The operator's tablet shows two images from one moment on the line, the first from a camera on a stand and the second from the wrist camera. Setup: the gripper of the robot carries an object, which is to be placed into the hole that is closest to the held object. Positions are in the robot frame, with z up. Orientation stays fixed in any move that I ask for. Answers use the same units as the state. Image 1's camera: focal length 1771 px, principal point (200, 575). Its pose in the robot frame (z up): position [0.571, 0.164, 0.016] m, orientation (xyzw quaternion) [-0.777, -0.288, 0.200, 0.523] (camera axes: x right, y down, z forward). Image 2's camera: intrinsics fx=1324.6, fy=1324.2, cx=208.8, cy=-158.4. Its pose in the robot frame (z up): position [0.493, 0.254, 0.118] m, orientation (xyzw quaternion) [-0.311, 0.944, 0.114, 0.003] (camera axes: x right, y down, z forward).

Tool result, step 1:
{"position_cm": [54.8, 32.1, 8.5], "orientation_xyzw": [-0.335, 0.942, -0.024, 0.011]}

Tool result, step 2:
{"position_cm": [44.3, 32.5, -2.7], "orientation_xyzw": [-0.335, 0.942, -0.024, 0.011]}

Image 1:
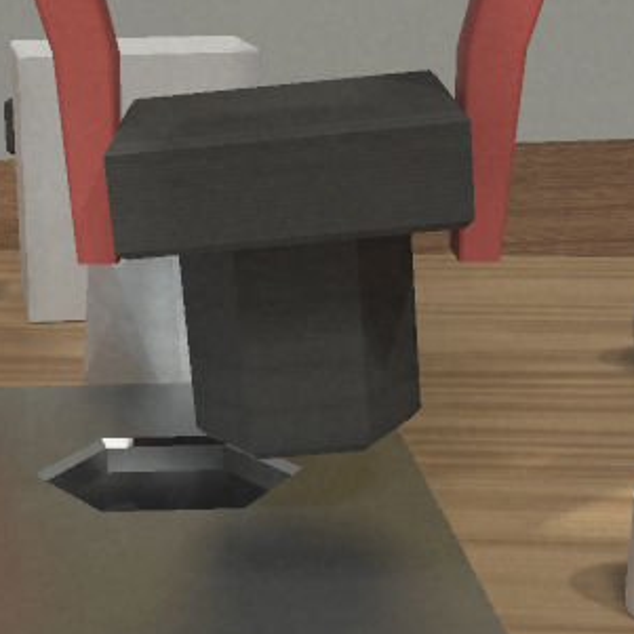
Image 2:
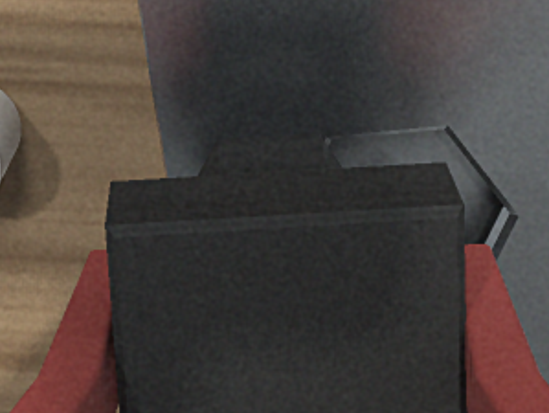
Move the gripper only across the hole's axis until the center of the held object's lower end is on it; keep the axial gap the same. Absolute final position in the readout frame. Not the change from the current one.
[42.5, 31.9, -2.7]
